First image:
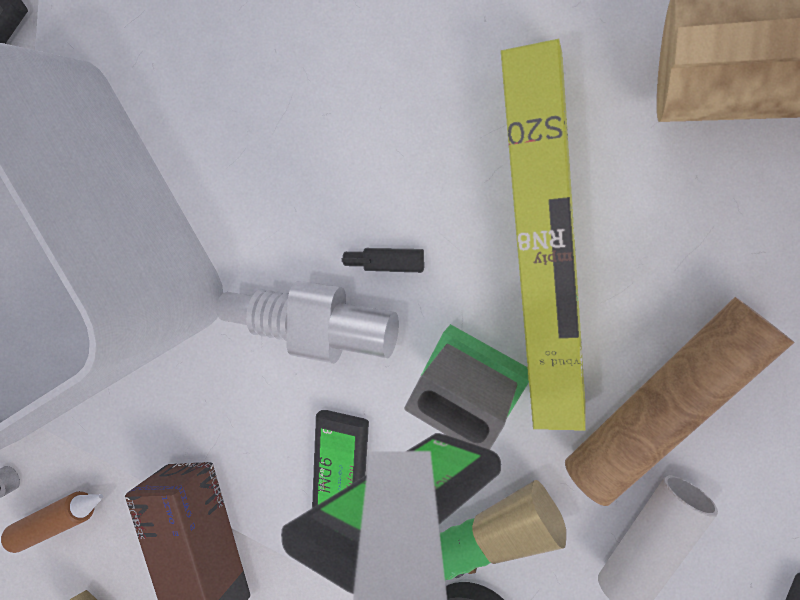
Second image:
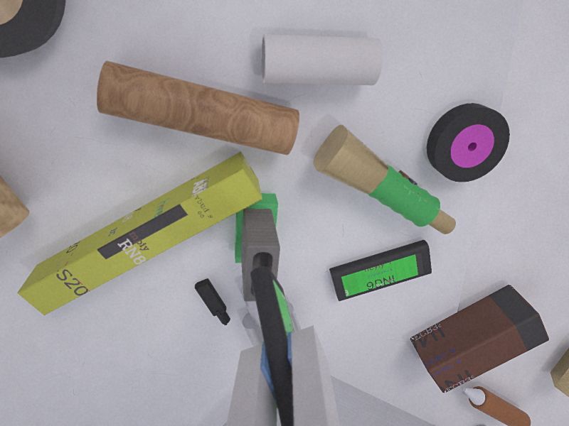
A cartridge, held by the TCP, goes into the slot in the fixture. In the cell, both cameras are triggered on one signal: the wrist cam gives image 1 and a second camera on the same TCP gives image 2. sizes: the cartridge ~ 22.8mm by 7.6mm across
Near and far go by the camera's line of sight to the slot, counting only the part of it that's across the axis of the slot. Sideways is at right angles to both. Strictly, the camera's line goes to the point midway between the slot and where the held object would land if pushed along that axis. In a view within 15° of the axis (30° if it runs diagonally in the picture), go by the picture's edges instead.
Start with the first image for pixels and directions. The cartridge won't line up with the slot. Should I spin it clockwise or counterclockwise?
Spin it 26° clockwise.
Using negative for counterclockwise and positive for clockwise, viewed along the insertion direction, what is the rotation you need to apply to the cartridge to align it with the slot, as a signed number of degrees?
+26°
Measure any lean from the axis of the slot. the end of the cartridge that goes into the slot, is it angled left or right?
right
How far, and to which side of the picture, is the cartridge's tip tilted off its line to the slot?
19° to the right
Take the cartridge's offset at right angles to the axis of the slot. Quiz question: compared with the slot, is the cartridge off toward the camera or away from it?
Away from it
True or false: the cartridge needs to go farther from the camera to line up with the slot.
False
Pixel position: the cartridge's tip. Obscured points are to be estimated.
(465, 453)
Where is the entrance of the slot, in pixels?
(452, 416)
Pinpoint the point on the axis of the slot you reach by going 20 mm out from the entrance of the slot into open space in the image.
(436, 447)
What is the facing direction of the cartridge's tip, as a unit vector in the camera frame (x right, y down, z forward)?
[0.62, -0.17, 0.77]
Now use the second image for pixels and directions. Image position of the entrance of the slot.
(261, 275)
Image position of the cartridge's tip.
(267, 281)
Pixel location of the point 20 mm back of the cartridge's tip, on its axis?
(278, 328)
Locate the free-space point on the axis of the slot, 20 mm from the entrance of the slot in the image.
(265, 307)
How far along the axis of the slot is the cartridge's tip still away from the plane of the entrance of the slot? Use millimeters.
14.1 mm
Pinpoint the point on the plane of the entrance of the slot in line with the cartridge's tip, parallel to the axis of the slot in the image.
(263, 260)
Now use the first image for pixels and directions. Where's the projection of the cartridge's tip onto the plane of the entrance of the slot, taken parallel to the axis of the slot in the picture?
(474, 431)
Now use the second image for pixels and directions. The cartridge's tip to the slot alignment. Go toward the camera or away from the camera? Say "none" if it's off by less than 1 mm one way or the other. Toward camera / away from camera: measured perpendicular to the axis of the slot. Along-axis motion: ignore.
Away
